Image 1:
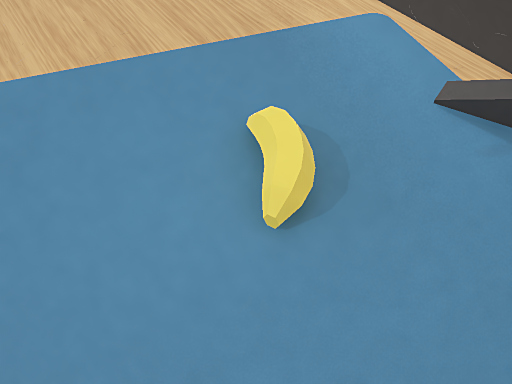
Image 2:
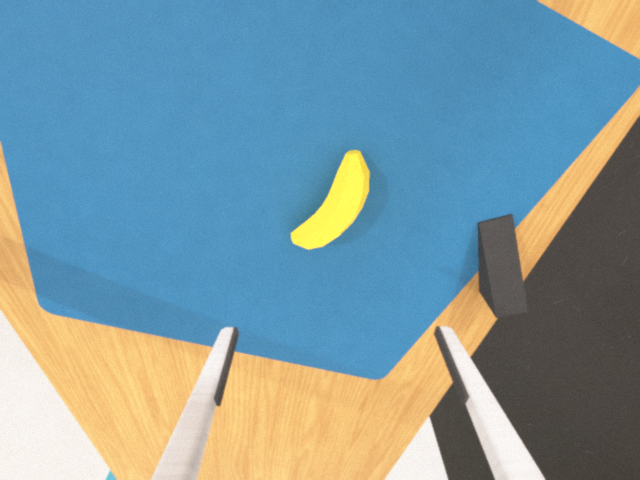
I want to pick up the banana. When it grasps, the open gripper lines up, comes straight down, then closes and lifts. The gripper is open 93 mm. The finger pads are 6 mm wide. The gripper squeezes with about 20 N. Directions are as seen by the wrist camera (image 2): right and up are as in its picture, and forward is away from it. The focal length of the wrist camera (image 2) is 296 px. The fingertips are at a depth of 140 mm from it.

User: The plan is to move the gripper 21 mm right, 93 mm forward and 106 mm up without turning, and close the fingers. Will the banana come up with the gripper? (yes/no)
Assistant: no

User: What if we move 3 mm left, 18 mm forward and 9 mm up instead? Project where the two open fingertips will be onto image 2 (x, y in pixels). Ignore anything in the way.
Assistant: [242, 303] and [416, 303]

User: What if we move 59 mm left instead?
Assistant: [113, 330] and [311, 329]
